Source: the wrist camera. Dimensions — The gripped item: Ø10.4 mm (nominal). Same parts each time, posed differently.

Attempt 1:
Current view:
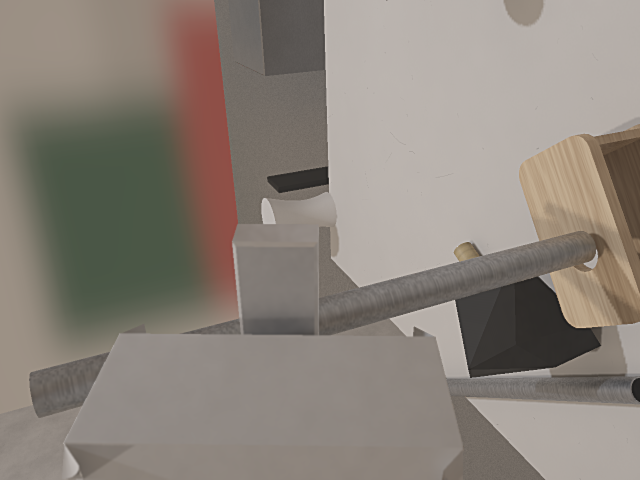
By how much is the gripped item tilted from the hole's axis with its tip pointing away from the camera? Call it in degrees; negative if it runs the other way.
0
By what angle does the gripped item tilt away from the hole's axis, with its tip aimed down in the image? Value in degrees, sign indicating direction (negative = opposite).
0
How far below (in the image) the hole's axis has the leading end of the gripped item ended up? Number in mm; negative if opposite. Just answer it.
-1.8
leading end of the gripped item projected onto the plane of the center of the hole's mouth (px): [592, 244]
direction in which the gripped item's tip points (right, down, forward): [0.92, -0.20, 0.34]

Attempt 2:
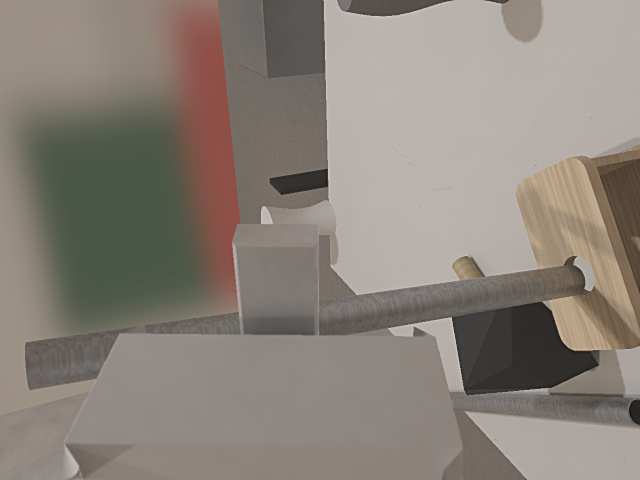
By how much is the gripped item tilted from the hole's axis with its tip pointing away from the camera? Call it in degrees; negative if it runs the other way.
5
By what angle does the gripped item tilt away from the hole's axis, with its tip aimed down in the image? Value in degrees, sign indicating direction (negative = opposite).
5
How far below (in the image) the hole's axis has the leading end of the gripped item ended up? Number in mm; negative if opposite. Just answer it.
1.0
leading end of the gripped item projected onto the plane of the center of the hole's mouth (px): [574, 279]
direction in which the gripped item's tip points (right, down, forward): [0.91, -0.09, 0.40]
